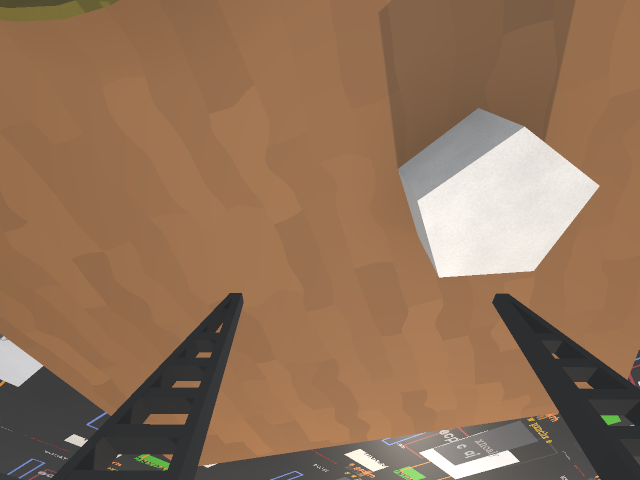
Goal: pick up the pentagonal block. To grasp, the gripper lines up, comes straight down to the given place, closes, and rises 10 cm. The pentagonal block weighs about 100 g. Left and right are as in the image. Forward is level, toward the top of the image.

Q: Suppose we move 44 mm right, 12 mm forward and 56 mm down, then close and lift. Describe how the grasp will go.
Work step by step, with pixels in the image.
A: Open fingertips: (359, 193) and (538, 194)
Their height above the table: 16 mm
Way in: a finger hits the pentagonal block at (565, 218).
Answer: A finger hits the pentagonal block on the way in.

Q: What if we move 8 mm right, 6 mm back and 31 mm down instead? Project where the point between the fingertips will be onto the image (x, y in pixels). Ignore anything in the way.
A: (375, 257)

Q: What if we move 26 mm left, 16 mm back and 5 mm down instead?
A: (293, 320)
